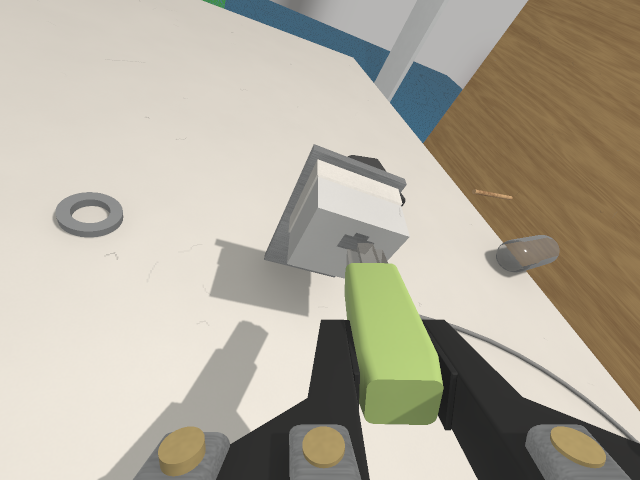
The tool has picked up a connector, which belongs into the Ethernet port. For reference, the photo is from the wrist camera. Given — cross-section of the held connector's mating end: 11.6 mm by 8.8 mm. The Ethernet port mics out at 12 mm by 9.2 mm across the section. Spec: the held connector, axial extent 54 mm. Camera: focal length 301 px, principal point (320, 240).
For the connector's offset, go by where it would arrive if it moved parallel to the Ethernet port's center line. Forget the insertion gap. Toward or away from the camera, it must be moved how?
Away from the camera

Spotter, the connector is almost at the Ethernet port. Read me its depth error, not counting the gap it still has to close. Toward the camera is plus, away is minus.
+4.4 mm

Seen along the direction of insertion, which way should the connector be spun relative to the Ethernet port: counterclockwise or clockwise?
It should be spun clockwise.

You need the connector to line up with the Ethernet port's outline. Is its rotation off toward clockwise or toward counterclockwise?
It's off toward counterclockwise.

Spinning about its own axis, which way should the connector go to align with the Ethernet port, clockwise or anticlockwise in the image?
It should go clockwise.

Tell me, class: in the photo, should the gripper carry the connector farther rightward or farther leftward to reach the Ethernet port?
It should carry it farther leftward.

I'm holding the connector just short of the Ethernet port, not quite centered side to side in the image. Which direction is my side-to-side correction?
Leftward.

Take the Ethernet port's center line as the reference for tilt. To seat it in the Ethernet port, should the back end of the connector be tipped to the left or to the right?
left

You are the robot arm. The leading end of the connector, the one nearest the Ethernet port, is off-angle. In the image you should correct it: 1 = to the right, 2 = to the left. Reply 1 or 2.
1

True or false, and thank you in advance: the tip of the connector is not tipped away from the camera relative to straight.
False

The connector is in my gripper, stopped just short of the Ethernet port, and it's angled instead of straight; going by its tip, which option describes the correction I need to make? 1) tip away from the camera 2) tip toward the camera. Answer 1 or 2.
2

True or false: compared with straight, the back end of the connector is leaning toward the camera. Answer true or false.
true
